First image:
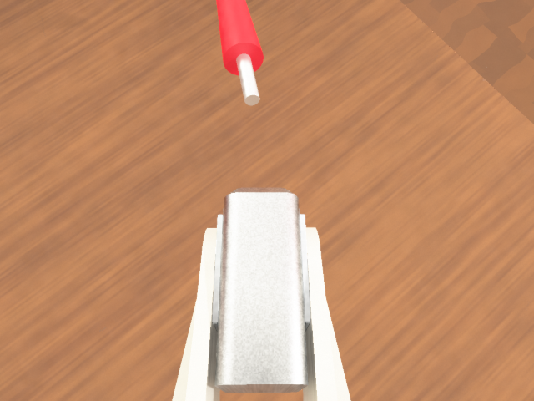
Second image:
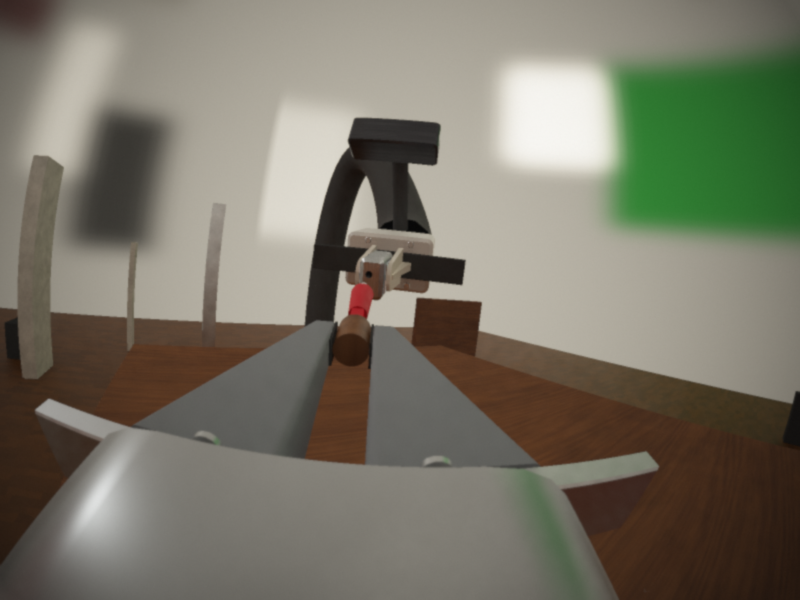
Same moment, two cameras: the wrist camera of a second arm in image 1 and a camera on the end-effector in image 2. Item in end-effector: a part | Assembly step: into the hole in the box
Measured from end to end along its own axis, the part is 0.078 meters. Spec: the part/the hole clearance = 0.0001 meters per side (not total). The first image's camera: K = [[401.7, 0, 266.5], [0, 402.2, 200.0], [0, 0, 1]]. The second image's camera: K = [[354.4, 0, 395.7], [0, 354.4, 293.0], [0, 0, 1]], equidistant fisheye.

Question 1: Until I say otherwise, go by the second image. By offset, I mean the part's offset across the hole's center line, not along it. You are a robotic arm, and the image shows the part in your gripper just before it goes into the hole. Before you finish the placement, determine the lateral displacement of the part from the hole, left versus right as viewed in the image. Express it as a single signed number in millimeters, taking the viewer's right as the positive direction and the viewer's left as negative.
+3.6 mm
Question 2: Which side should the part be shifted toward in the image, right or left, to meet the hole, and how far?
Left, 3.6 mm
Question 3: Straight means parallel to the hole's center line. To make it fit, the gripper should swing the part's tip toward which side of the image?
Right
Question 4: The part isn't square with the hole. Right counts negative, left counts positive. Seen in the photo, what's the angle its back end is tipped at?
-10°
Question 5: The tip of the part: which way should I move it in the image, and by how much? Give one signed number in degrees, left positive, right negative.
-10°
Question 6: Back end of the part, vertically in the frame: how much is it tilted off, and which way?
3°, down
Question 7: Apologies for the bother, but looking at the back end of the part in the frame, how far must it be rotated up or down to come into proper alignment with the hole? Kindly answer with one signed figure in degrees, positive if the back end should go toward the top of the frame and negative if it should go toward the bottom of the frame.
+3°
